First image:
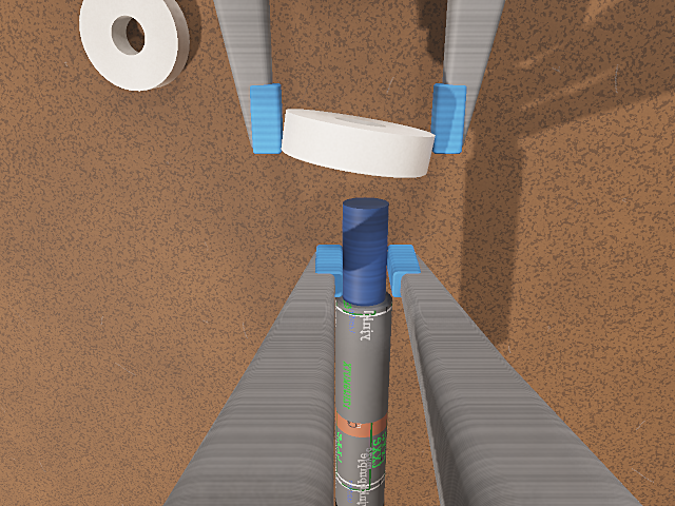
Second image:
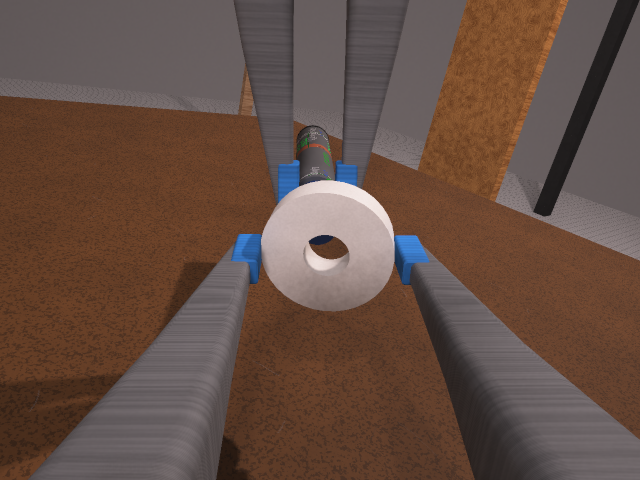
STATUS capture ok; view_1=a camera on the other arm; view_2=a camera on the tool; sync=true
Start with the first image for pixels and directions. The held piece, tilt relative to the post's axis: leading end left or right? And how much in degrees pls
9 degrees left

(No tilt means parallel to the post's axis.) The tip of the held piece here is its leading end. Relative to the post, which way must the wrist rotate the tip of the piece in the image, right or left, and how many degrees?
Right, 9 degrees

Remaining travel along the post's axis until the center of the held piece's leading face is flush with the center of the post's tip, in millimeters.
13.8 mm

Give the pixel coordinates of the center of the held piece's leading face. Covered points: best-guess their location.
(354, 160)

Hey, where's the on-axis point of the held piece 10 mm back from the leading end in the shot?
(359, 126)

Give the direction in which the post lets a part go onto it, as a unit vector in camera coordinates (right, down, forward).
[0.00, 0.94, 0.35]

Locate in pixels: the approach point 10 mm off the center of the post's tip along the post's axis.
(366, 171)

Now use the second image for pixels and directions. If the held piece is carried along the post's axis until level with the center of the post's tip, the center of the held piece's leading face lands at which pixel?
(328, 223)

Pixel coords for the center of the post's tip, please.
(317, 227)

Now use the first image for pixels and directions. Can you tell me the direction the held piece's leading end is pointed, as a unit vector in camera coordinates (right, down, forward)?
[-0.16, 0.93, 0.33]

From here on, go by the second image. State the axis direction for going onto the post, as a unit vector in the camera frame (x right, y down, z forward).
[-0.03, -0.45, 0.89]

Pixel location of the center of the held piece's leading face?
(330, 240)

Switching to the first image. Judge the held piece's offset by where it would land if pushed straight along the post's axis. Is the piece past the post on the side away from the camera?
No

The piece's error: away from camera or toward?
Toward the camera.

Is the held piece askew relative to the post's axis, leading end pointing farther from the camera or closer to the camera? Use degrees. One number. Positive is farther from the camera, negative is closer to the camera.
-1

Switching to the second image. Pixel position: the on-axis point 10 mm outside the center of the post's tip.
(318, 239)

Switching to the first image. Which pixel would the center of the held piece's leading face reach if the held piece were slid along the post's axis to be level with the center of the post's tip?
(353, 204)

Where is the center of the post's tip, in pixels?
(365, 202)

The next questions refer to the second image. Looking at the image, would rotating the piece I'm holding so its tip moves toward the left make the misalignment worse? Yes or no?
No

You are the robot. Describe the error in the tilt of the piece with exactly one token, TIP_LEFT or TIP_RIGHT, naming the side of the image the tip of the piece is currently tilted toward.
TIP_RIGHT
